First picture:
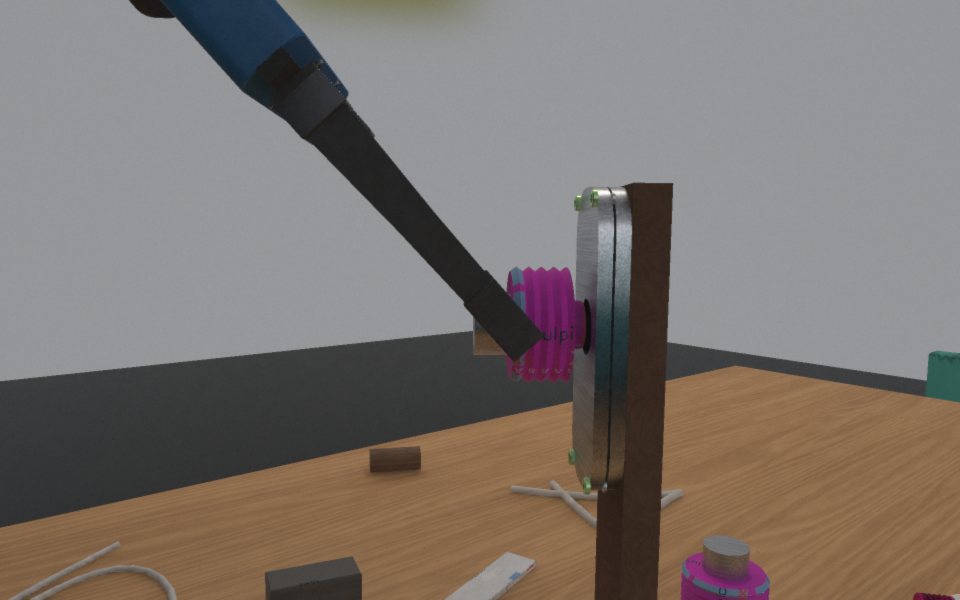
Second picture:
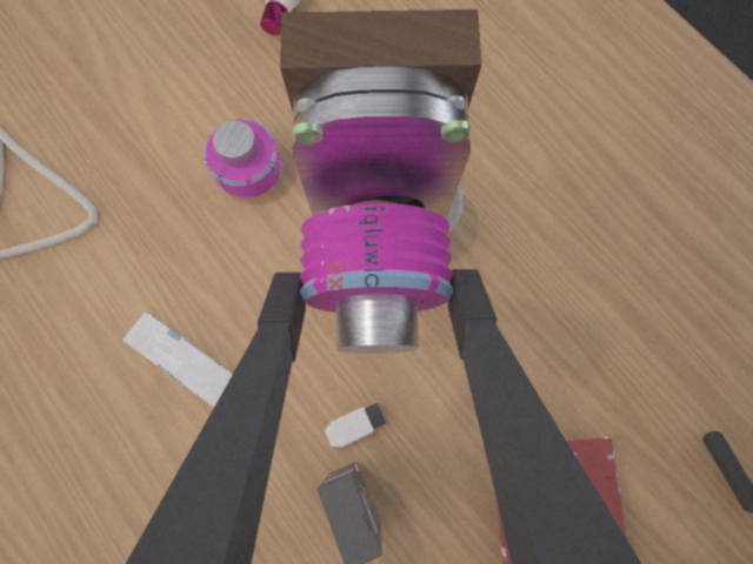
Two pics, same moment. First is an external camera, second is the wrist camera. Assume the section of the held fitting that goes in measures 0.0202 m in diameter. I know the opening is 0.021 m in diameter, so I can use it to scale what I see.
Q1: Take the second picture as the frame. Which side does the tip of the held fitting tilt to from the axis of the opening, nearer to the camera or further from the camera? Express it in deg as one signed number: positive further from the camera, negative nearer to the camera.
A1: 0

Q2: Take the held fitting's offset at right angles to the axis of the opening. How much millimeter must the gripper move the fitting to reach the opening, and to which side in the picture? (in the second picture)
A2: 4.9 mm to the right

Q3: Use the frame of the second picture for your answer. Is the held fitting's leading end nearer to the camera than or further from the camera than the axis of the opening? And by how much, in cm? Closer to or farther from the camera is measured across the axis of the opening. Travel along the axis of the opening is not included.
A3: 0.03 cm nearer

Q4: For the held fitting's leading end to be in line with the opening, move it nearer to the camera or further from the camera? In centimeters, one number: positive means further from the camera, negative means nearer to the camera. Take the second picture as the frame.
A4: 0.03

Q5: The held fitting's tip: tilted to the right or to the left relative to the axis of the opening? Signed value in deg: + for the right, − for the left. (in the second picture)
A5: 0
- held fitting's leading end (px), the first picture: [581, 324]
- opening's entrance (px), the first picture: [585, 326]
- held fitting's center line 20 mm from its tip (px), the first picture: [533, 324]
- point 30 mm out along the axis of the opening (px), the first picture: [512, 326]
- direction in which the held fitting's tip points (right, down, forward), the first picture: [1.00, 0.01, 0.04]
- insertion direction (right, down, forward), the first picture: [1.00, 0.01, 0.04]
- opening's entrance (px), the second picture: [390, 209]
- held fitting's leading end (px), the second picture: [375, 211]
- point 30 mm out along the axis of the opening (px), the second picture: [392, 299]
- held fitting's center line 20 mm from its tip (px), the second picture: [376, 271]
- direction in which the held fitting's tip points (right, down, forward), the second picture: [-0.02, -0.97, 0.23]
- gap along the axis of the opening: 0.09 cm
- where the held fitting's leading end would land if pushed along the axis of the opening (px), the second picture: [375, 209]
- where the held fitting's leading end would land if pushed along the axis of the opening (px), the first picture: [583, 324]
